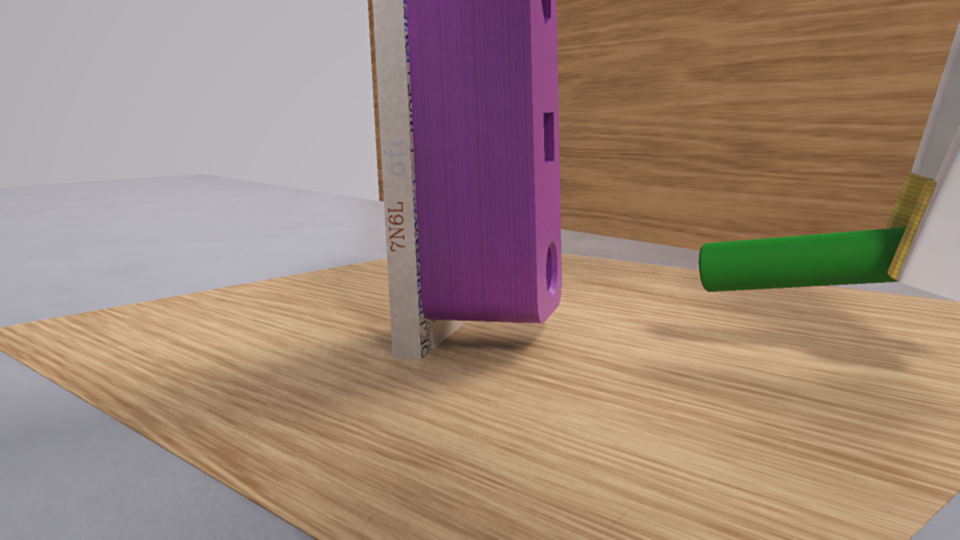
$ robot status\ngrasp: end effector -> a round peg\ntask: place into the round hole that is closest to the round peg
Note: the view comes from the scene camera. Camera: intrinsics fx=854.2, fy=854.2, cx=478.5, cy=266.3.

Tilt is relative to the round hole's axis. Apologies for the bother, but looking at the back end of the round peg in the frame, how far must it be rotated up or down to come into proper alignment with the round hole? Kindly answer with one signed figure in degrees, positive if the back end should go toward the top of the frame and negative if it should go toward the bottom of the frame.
-5°

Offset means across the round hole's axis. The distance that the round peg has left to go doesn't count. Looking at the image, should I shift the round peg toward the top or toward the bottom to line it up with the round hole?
Shift it toward the bottom of the image.

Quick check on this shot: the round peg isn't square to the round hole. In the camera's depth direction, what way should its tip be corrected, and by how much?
Toward the camera, 12°
